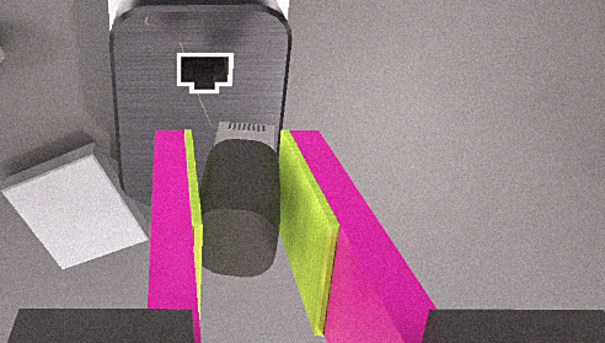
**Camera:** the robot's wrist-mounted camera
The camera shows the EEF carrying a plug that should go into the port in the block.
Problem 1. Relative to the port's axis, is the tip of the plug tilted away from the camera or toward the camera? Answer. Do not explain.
away

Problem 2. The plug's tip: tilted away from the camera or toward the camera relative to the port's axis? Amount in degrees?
away, 9.2°

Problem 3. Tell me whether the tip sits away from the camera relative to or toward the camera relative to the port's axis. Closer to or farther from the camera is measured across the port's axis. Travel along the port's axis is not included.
away

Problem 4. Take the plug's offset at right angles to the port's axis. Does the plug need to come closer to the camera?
Yes.

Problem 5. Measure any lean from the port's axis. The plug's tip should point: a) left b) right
a

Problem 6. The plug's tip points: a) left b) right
b
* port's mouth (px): [204, 69]
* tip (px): [246, 137]
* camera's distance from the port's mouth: 14.4 cm
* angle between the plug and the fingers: 10.4°
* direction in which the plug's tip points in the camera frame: [0.18, -0.40, 0.90]
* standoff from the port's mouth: 29.4 mm
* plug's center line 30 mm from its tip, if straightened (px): [265, 232]
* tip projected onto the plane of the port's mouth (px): [234, 77]
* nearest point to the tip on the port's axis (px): [210, 128]
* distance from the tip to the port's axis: 8.0 mm
